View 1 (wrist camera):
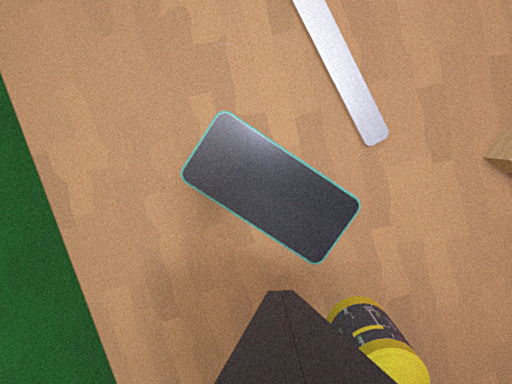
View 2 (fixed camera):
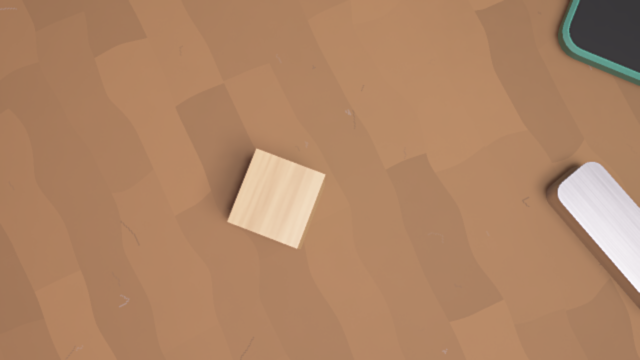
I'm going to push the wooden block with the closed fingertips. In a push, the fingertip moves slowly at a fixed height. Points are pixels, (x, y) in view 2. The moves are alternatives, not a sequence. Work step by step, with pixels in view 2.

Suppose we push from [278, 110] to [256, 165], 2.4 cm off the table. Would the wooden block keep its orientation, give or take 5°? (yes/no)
Center of mass: [280, 202]
Looking along the push, its line passes 1.2 cm right of the center of mass.
Pushing on the right turns it counterclockwise.
Answer: no

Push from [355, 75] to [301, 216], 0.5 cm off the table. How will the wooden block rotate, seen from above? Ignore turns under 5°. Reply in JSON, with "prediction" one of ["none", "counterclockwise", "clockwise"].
Center of mass: [280, 202]
Looking along the push, its line passes 0.9 cm left of the center of mass.
Pushing on the left turns it clockwise.
Answer: {"prediction": "clockwise"}

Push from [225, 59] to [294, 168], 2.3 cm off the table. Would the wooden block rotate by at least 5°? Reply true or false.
Center of mass: [280, 202]
Looking along the push, its line passes 1.1 cm left of the center of mass.
Pushing on the left turns it clockwise.
Answer: true

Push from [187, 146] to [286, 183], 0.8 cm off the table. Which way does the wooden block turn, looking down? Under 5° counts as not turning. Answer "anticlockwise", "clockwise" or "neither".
Center of mass: [280, 202]
Looking along the push, its line passes 0.8 cm left of the center of mass.
Pushing on the left turns it clockwise.
Answer: clockwise

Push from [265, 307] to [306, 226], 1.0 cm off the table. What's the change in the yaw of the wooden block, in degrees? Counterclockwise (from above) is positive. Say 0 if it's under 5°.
Center of mass: [280, 202]
Looking along the push, its line passes 1.2 cm right of the center of mass.
Pushing on the right turns it counterclockwise.
Answer: 37

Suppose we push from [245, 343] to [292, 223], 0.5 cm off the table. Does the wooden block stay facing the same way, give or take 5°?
Center of mass: [280, 202]
Looking along the push, its line passes 0.6 cm right of the center of mass.
Pushing on the right turns it counterclockwise.
Answer: No.
